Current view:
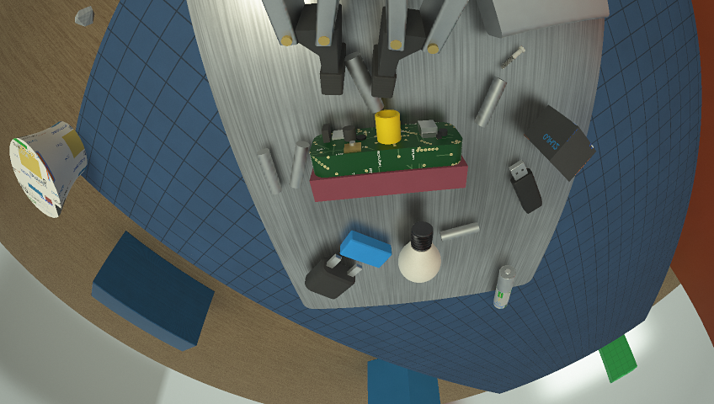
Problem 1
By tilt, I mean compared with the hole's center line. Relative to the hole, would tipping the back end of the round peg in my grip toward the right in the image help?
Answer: Yes
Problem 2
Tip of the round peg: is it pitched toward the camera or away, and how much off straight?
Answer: Away, 12°
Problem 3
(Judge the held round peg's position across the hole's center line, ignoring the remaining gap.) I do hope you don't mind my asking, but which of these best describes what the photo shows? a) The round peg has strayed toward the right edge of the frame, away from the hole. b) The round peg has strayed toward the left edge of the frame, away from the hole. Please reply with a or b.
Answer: b
